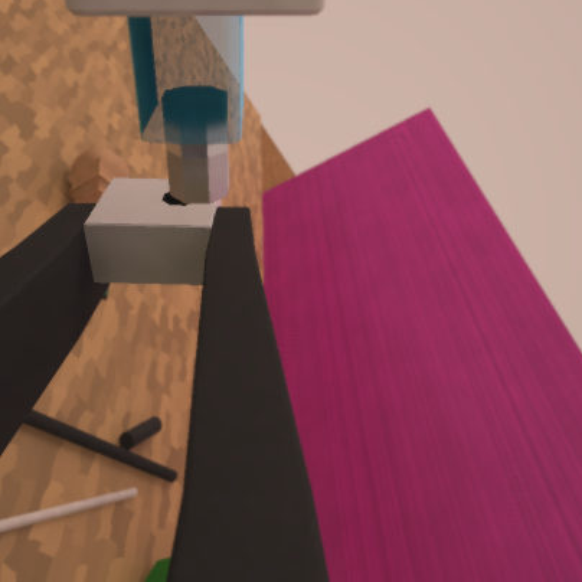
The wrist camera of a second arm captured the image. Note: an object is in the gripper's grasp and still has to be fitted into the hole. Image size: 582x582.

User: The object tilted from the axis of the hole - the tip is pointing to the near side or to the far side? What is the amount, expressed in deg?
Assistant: 0°
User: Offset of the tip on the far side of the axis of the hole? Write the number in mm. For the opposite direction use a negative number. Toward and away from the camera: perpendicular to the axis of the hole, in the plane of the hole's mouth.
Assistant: -51.3
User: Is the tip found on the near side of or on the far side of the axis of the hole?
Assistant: Near side
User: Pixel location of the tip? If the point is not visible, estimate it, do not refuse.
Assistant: (200, 191)
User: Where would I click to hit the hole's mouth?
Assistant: (180, 197)
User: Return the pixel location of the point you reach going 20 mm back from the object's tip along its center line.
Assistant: (191, 26)
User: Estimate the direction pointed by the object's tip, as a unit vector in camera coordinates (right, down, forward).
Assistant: [-0.02, 0.85, 0.53]
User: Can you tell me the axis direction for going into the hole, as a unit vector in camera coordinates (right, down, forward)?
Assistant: [-0.02, 0.85, 0.52]
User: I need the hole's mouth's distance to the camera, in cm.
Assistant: 12.5 cm
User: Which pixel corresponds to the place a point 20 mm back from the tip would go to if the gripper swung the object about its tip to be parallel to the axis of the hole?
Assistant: (191, 26)
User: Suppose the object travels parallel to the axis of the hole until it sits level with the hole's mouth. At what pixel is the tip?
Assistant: (207, 343)
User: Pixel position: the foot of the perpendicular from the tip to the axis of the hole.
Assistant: (172, 85)
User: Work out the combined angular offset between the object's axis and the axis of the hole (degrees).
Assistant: 0°
